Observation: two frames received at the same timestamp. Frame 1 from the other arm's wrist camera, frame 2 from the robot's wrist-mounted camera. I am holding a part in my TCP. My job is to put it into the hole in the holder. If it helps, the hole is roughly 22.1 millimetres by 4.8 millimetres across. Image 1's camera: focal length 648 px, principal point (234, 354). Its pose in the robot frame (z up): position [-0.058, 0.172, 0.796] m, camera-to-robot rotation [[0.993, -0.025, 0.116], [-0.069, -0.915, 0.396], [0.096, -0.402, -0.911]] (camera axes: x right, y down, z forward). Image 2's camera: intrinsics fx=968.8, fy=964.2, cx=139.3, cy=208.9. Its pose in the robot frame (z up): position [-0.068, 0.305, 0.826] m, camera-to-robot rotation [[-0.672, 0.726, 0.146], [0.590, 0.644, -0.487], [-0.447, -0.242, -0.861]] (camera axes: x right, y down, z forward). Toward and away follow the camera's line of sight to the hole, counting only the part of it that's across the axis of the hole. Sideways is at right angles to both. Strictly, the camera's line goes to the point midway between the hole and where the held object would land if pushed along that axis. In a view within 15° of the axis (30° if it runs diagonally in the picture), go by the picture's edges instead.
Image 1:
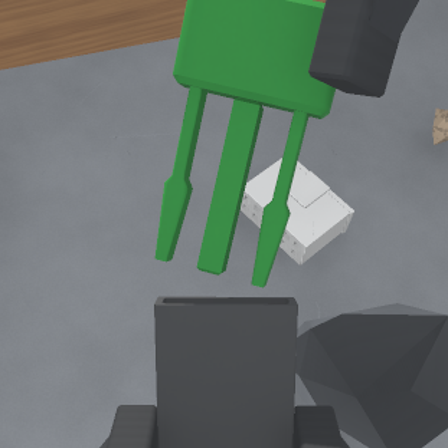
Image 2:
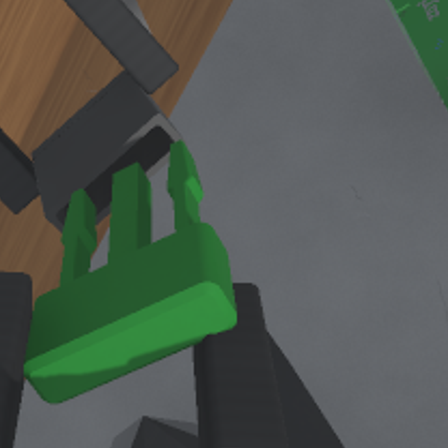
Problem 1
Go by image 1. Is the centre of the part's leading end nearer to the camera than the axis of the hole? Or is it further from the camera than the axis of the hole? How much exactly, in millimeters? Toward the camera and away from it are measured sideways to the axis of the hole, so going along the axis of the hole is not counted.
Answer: 0 mm

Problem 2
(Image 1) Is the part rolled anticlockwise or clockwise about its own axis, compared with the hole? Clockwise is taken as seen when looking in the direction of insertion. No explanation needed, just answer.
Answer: Clockwise

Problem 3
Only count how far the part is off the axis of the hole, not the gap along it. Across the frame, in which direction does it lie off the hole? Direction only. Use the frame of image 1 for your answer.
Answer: left

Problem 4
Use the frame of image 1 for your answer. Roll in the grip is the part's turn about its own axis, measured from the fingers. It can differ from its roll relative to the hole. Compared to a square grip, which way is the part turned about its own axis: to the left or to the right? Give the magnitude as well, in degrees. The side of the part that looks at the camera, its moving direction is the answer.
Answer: 32 deg right

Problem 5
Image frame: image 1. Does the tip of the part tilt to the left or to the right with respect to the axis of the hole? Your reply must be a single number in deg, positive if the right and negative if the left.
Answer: -13

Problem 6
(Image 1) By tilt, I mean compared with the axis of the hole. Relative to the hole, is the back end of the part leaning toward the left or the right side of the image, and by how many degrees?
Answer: Toward the right side, 13 degrees
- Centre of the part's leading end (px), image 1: (210, 271)
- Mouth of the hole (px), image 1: (226, 300)
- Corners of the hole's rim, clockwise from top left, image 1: (164, 297), (288, 298), (290, 304), (161, 303)
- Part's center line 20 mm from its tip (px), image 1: (237, 153)
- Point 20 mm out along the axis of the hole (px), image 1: (226, 182)
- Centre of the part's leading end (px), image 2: (132, 177)
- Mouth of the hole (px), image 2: (115, 180)
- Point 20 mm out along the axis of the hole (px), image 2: (136, 224)
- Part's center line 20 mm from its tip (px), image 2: (130, 243)
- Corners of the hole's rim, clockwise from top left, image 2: (53, 215), (158, 122), (177, 144), (74, 235)
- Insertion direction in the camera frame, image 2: [-0.17, -0.34, 0.93]
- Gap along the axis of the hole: 5 mm
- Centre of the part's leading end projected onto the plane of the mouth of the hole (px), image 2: (127, 167)
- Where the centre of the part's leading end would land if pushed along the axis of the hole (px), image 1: (210, 301)

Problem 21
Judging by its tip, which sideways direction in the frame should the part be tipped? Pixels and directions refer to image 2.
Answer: Left

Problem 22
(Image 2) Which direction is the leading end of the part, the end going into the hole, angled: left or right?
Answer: right

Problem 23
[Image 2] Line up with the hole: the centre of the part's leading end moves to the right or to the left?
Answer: Left

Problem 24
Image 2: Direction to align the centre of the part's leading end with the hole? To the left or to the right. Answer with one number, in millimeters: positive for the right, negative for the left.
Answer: -2
